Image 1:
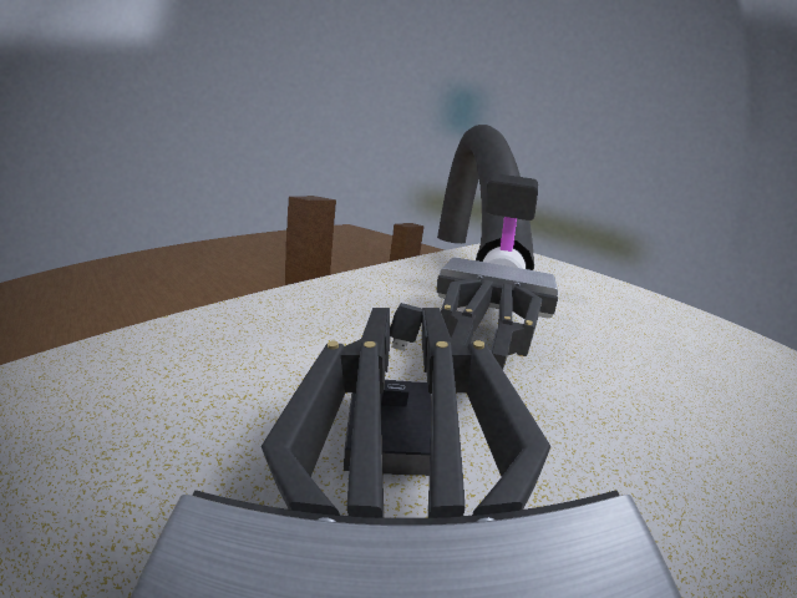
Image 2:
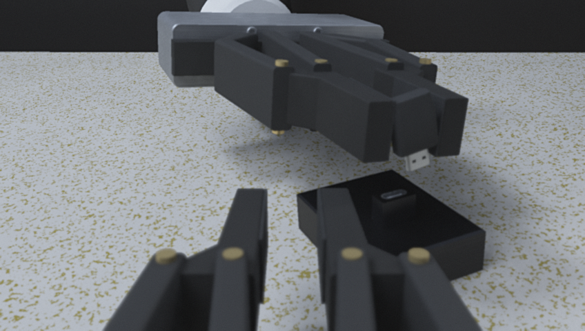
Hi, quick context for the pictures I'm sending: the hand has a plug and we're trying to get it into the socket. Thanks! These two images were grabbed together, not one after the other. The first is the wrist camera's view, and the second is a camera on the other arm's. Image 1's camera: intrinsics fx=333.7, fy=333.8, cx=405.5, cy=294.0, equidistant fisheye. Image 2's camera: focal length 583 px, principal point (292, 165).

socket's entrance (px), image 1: (396, 386)
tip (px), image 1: (398, 348)
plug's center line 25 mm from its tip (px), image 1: (411, 307)
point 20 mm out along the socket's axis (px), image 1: (401, 354)
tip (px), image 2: (418, 166)
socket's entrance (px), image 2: (393, 194)
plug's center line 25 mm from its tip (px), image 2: (409, 96)
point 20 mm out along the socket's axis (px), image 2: (394, 142)
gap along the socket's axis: 15.8 mm
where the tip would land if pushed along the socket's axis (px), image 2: (416, 209)
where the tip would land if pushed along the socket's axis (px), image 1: (394, 372)
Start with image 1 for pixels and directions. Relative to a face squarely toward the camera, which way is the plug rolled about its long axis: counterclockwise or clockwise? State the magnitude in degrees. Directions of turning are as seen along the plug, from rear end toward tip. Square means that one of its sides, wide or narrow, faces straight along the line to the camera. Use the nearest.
Unclear from this view: probably between 7° clockwise and 25° counterclockwise. A closer look or another angle would help.
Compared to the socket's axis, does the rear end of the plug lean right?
yes
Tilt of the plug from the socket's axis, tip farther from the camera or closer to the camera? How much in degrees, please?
closer, 1°
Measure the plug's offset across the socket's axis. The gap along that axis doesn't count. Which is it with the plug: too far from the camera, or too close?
Too far from the camera, 13.3 mm.
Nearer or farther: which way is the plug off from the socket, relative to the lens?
Farther
